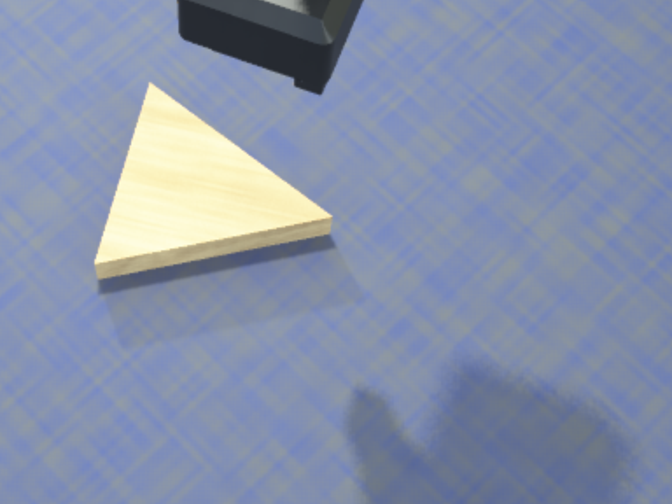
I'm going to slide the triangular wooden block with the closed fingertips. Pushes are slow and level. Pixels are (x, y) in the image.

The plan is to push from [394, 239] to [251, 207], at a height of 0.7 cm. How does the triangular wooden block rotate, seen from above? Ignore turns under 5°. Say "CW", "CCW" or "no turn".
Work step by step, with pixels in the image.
In the image, it goes mostly left.
The center of mass is at [192, 194].
The push's line passes through the center of mass.
Pushing left, through the center of mass, slides it with almost no turn.
Answer: no turn
